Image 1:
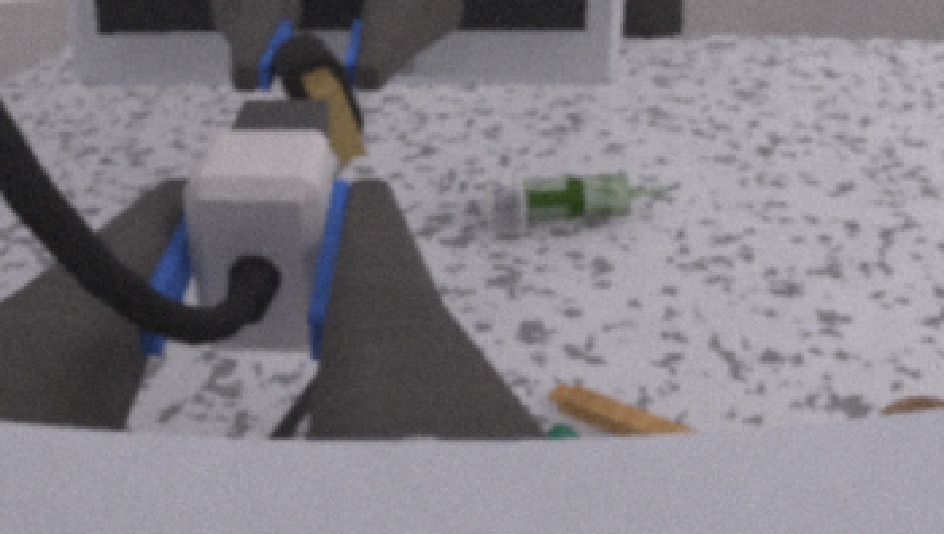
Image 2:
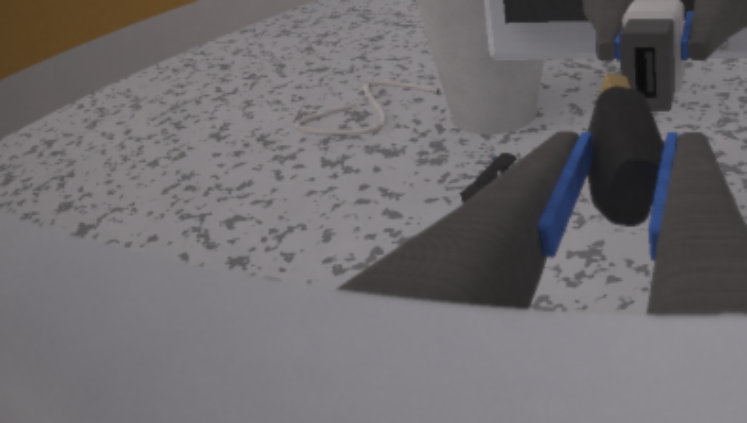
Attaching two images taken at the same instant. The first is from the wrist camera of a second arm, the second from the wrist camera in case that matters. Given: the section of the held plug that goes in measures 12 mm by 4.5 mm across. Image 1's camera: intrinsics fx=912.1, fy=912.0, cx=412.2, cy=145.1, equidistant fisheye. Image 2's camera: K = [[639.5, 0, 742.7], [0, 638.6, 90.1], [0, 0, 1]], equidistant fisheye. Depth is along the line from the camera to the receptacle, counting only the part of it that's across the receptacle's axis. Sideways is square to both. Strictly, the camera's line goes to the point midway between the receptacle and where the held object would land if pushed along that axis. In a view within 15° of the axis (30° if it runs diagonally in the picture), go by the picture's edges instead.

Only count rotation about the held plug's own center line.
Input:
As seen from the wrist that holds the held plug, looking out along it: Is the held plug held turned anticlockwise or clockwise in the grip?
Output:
clockwise
